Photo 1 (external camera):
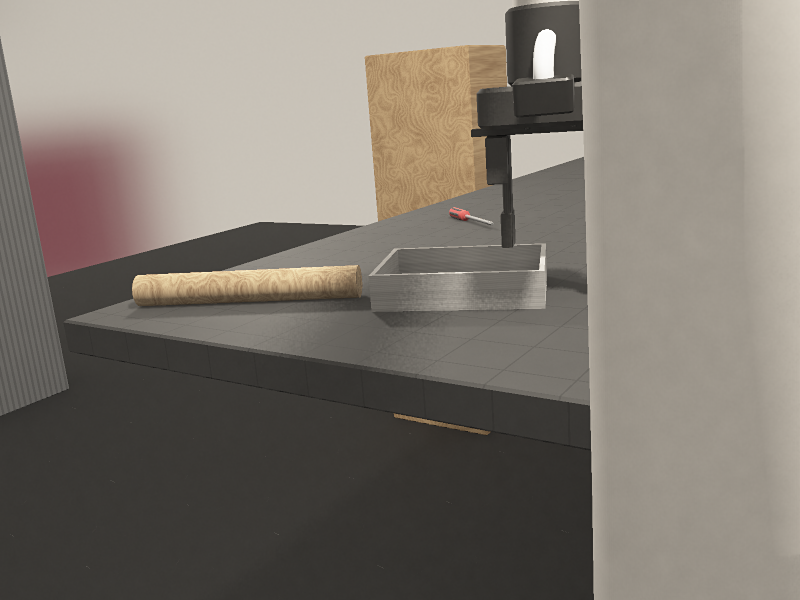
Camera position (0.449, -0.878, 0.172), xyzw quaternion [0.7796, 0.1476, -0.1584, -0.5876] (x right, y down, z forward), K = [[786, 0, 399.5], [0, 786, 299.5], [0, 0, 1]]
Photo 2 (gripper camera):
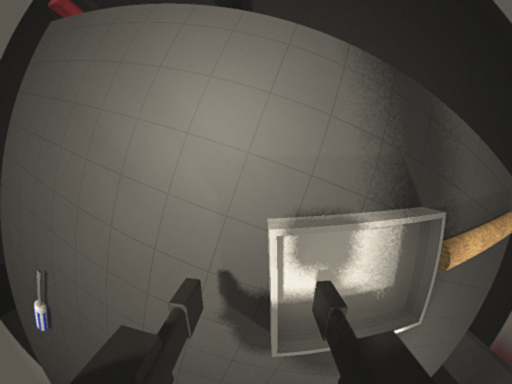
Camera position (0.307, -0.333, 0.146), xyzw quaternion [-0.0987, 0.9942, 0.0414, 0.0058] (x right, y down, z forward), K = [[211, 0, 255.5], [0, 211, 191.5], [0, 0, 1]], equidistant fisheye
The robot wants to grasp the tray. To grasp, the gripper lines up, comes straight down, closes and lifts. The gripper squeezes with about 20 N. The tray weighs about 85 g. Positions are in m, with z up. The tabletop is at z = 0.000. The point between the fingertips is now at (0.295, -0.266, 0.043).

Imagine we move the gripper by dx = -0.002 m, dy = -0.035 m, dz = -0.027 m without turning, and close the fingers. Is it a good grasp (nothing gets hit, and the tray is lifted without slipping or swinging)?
No.
